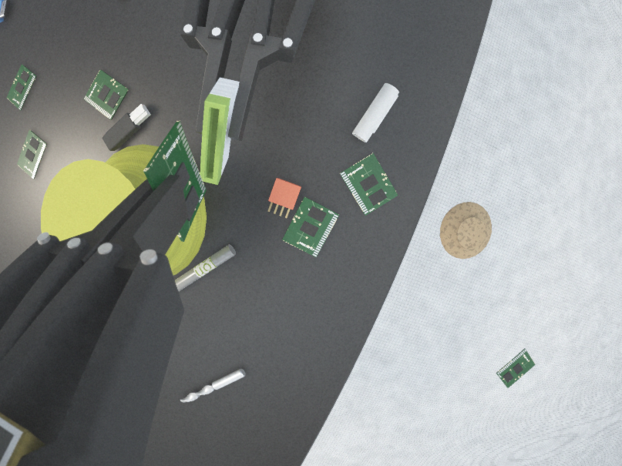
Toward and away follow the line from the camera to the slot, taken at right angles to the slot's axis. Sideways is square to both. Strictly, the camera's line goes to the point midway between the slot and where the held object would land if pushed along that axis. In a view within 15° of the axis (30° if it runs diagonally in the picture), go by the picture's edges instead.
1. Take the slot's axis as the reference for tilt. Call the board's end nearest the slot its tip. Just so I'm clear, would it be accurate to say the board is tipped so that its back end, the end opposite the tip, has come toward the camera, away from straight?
No

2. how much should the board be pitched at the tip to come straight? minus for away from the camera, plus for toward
-2°

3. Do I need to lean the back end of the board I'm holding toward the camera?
Yes.

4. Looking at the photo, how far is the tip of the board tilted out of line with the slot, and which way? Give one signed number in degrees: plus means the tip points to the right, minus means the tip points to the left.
2°

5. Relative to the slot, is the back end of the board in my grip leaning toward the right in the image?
No

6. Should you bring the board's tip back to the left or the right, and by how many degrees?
The left, 2°

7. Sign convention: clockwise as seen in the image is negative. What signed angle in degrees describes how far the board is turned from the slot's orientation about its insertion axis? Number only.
20

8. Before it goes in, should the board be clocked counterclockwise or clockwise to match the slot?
clockwise

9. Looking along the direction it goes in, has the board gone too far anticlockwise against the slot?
Yes

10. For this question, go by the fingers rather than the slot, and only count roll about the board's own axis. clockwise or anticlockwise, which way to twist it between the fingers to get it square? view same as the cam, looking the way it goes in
clockwise

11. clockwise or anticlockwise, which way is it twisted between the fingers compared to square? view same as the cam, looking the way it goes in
anticlockwise

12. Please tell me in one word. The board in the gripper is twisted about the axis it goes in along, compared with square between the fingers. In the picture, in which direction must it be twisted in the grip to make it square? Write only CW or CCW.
CW

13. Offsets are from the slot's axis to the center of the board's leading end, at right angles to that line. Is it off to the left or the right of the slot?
left

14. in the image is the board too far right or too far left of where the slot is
too far left

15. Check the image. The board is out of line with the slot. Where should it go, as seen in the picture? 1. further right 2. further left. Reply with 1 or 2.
1
